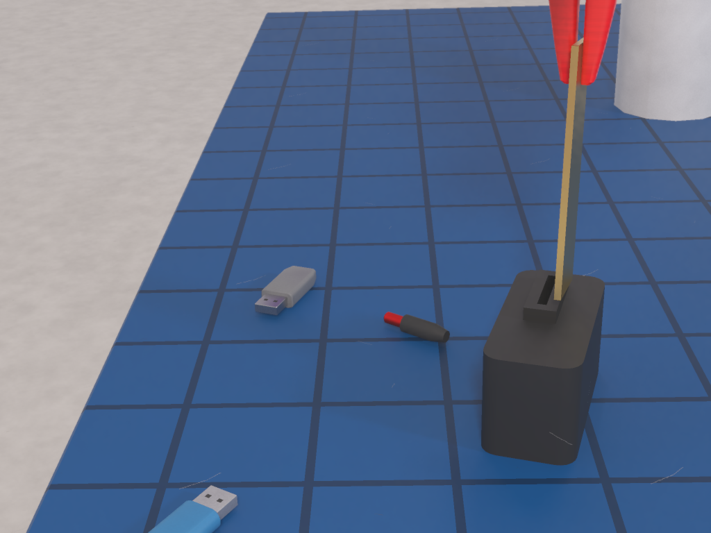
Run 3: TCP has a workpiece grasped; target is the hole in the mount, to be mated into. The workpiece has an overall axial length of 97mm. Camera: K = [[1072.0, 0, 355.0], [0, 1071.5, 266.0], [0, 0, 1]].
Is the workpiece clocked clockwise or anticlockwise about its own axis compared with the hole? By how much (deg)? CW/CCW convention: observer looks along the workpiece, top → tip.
2° clockwise
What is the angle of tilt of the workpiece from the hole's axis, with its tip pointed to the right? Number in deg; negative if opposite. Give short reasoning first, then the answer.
Tip at (563, 289)
50 mm back along its center line: (572, 165)
If it were straight, that would be at (570, 170)
The difference has a component of 1.9 px to the right
At about 2.71 px/mm, that's 1.9 / 2.71 = 0.7 mm
Its top leans asin(0.7 / 50) = 1° that way, so its tip points to the left
Answer: -1
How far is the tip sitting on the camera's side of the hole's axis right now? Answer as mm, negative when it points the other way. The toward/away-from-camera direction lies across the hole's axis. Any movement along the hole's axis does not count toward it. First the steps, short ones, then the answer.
Tip at (563, 289), hole at (547, 289)
Gap along the axis ≈ 3.5 mm
Pushed straight in, it lands at (562, 297)
Its miss has a component of 7.1 px nearer to the camera
Scale that way ≈ 1.11 px/mm
Offset = 7.1 / 1.11 = 6.4 mm
Answer: 6.4
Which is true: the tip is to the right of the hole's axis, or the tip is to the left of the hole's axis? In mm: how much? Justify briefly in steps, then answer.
Tip at (563, 289), hole at (547, 289)
Gap along the axis ≈ 3.5 mm
Pushed straight in, it lands at (562, 297)
Its miss has a component of 15.8 px to the right
Scale that way ≈ 2.55 px/mm
Offset = 15.8 / 2.55 = 6.2 mm
Answer: 6.2 mm right
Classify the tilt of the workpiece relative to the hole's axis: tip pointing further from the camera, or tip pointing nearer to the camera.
Nearer
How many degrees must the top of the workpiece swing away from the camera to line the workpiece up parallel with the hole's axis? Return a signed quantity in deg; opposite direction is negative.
-6
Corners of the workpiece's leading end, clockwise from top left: (565, 279), (572, 279), (560, 300), (553, 300)
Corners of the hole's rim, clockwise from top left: (548, 275), (557, 276), (546, 304), (537, 303)
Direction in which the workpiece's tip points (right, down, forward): [0.00, 0.95, 0.32]
